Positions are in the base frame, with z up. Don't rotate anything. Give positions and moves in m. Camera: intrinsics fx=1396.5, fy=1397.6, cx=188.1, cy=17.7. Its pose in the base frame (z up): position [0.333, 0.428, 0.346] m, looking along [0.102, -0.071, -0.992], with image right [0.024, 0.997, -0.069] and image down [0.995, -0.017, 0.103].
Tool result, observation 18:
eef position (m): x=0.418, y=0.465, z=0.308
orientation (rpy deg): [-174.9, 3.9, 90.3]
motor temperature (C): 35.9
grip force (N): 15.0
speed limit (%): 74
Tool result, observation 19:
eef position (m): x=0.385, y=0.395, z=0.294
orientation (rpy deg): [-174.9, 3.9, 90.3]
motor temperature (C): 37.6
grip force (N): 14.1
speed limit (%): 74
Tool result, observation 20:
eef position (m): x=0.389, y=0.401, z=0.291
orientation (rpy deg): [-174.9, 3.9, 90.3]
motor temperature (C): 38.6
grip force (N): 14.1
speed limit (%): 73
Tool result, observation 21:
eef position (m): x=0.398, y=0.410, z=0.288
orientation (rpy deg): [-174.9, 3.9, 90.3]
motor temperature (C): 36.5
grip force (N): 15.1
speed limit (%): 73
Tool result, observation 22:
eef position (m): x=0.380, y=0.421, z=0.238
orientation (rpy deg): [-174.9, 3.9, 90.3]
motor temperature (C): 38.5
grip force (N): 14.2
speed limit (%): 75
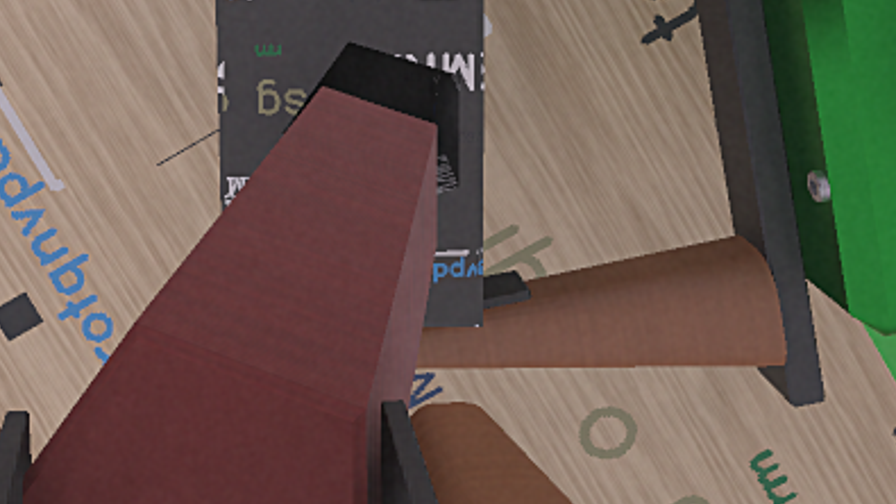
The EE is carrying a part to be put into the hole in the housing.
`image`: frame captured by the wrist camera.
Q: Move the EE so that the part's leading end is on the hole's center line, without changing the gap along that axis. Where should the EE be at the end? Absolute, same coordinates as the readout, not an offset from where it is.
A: x=0.376, y=0.426, z=0.238

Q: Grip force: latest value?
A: 14.2 N

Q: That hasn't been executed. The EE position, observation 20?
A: x=0.389, y=0.401, z=0.291

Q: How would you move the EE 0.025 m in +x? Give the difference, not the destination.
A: x=0.025, y=0.000, z=0.000
